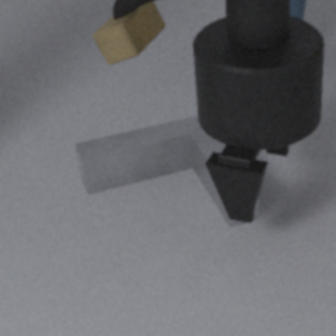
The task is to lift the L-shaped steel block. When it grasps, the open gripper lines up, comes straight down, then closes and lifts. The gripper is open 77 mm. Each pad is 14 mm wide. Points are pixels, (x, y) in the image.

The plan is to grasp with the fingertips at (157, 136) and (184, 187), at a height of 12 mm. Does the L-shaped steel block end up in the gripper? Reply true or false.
true
